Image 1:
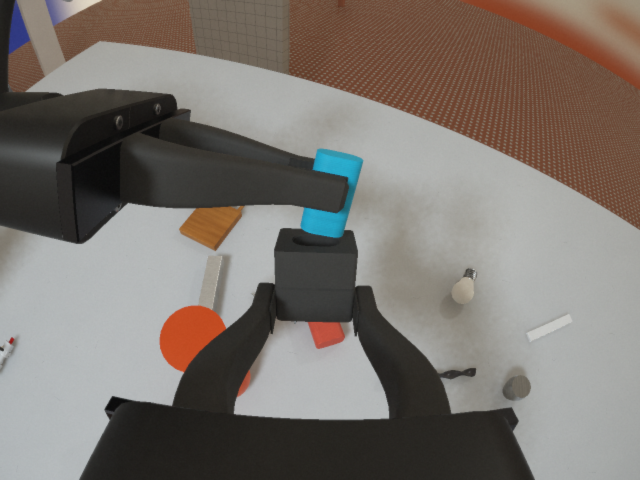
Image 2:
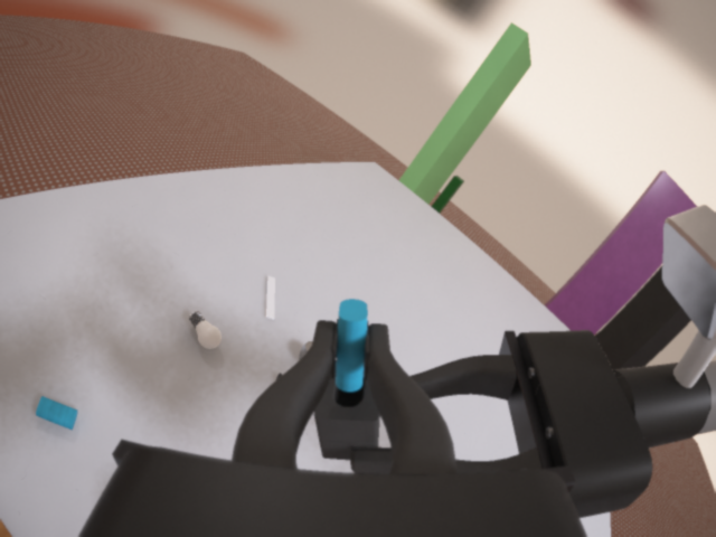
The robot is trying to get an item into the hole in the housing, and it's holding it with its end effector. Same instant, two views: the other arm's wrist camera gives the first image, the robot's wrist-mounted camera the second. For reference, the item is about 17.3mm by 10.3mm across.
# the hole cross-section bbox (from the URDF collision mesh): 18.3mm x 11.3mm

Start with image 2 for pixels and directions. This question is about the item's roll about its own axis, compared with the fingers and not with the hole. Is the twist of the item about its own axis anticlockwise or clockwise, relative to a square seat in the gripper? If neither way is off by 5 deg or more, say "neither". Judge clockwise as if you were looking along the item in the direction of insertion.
neither

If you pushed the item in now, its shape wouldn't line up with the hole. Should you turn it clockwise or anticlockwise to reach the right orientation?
Turn it clockwise.

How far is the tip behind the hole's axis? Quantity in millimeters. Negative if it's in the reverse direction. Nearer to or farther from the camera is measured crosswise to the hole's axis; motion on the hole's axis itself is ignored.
2.0

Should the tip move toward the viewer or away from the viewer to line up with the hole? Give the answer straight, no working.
Toward

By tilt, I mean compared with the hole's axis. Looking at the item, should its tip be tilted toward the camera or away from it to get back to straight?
away

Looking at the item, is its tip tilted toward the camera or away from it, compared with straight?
toward

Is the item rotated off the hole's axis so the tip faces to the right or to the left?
Left

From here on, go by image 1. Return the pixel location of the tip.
(321, 229)

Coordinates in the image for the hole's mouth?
(316, 239)

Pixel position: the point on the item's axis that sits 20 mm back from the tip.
(333, 181)

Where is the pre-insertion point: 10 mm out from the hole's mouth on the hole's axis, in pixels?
(317, 216)

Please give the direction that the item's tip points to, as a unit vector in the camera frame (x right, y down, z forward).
[-0.22, 0.87, 0.44]

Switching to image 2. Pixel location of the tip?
(349, 377)

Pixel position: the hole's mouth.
(349, 388)

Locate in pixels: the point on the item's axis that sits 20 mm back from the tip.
(351, 334)

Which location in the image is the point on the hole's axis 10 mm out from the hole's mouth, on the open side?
(348, 371)

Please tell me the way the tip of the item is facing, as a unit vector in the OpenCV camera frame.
[-0.06, 0.93, 0.37]

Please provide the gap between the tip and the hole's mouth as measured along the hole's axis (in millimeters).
4.5 mm

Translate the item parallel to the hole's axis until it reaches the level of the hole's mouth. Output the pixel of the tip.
(349, 384)

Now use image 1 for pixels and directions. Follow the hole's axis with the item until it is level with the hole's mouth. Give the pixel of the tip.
(321, 240)

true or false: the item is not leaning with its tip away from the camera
false

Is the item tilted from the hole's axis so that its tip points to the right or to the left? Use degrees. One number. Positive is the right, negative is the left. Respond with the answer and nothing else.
-11
